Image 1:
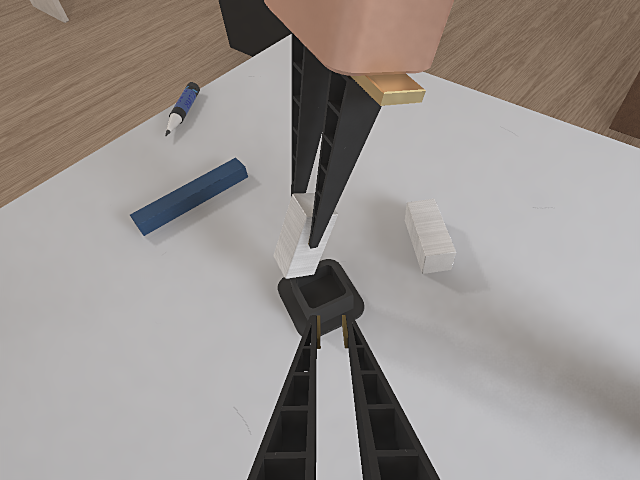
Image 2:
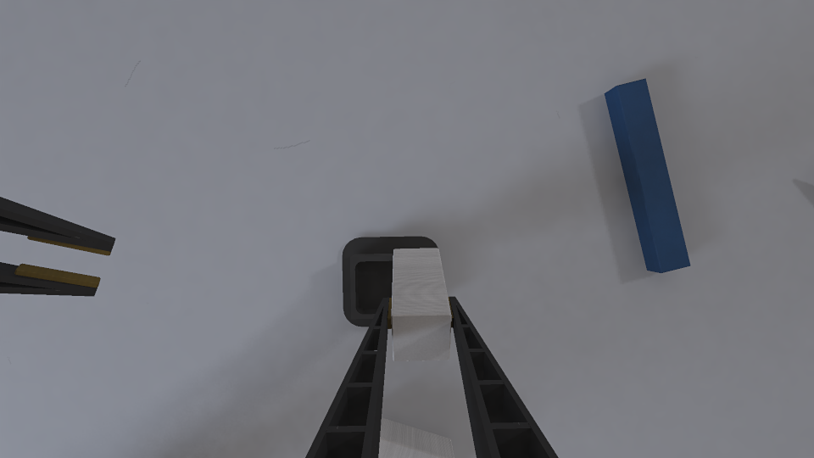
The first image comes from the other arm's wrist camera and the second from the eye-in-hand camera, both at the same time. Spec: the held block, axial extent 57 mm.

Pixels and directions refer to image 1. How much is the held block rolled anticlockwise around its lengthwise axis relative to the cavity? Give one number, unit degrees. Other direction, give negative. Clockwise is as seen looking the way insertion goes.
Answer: 0
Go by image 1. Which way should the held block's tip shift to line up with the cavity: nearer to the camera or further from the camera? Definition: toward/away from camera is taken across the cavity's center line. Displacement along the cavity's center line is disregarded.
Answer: nearer
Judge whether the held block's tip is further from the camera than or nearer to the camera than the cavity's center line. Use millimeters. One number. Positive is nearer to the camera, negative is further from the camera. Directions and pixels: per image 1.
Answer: -15.4
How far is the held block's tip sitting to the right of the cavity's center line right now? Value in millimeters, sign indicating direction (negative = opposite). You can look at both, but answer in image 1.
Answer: -16.6
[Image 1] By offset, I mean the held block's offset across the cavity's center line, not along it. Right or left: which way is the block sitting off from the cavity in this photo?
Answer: left
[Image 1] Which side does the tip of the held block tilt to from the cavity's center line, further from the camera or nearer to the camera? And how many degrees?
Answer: nearer, 8°
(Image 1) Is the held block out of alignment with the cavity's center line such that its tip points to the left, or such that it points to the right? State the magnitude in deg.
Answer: left, 23°
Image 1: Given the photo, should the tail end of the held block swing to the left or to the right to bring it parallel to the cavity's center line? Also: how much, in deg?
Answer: left, 23°
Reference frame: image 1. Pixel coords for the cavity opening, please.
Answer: [320, 285]
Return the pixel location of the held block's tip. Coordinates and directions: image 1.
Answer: [293, 265]
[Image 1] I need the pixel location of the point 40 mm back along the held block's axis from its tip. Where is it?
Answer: [308, 223]
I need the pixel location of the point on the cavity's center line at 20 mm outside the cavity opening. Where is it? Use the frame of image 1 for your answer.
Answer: [318, 270]
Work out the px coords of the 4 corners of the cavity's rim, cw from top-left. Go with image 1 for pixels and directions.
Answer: [294, 279], [329, 263], [348, 293], [310, 310]
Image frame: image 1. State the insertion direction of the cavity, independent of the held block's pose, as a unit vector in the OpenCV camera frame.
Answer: [0.07, 0.62, 0.78]
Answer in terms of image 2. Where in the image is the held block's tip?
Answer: [416, 267]
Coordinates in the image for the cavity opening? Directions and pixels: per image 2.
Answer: [381, 287]
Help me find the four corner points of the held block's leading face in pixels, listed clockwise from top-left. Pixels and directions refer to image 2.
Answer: [394, 249], [438, 248], [437, 285], [395, 286]
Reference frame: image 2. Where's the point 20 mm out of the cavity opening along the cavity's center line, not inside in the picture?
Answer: [379, 293]
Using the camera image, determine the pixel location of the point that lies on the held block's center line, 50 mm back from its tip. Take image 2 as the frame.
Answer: [420, 327]
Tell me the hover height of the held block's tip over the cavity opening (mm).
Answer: 10.3 mm
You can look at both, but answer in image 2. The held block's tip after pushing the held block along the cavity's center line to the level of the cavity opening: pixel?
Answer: [416, 265]
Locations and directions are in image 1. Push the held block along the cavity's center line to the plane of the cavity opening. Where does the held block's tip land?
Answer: [295, 273]
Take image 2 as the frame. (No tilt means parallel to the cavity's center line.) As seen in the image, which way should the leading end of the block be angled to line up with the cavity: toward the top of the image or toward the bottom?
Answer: bottom
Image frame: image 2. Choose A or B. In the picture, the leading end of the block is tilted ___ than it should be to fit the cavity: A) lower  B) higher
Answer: B
